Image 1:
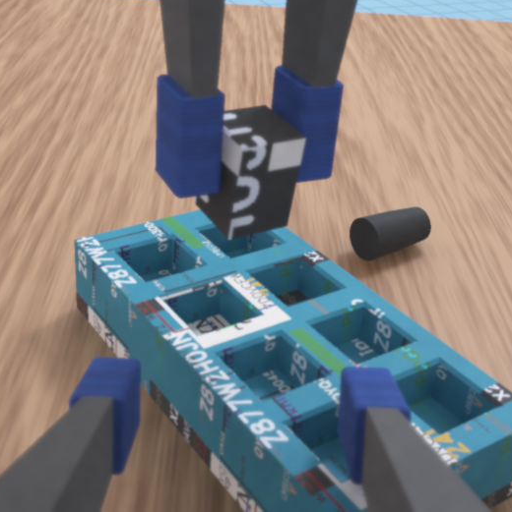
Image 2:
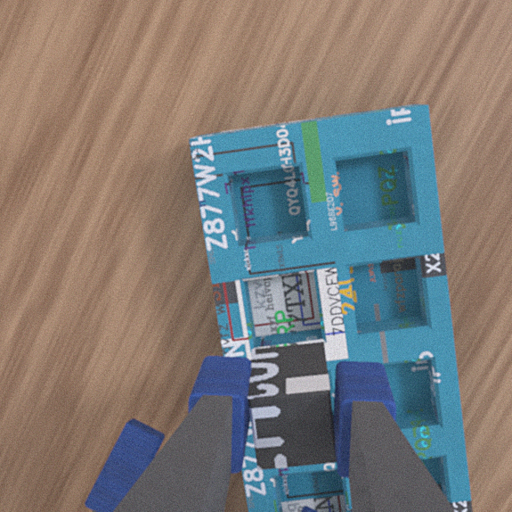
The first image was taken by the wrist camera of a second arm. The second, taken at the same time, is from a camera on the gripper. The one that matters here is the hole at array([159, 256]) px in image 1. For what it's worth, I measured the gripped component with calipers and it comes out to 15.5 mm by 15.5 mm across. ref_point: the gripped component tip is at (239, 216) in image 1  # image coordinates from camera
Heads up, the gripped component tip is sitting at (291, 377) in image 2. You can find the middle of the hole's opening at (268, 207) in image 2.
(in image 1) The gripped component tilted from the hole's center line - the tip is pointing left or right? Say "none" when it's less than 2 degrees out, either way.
left
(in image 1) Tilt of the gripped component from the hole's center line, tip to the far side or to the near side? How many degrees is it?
far side, 5 degrees
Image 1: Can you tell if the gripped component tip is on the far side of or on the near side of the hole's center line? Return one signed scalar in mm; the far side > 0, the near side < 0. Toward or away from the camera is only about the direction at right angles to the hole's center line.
-27.8
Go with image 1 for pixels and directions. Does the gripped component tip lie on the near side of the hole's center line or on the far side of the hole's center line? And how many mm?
near side, 27.8 mm
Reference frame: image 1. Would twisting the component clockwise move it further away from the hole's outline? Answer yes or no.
Yes
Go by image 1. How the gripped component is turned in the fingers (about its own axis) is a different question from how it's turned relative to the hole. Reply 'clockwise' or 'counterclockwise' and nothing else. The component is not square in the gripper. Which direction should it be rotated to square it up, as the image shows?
clockwise
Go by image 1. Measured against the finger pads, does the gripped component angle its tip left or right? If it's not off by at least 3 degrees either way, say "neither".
neither
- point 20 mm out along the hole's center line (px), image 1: (161, 190)
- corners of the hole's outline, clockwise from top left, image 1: (115, 249), (171, 235), (204, 264), (146, 280)
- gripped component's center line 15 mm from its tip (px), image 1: (249, 158)
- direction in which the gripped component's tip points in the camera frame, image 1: [-0.13, 0.81, 0.57]
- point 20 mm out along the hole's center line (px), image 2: (264, 219)
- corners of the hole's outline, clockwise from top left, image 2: (227, 176), (298, 166), (308, 237), (237, 246)
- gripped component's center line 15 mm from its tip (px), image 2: (292, 410)
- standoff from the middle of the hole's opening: 28.3 mm
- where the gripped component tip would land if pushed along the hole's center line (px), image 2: (293, 338)
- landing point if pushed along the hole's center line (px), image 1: (232, 318)
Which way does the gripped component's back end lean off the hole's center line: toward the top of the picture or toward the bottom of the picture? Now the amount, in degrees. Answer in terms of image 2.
down, 6 degrees
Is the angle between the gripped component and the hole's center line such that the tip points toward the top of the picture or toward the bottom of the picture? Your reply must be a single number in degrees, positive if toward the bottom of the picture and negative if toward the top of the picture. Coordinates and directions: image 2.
-6
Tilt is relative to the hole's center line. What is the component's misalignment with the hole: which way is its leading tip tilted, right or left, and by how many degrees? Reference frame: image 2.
Left, 2 degrees
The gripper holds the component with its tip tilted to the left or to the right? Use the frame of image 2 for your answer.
The tip is tilted to the left.
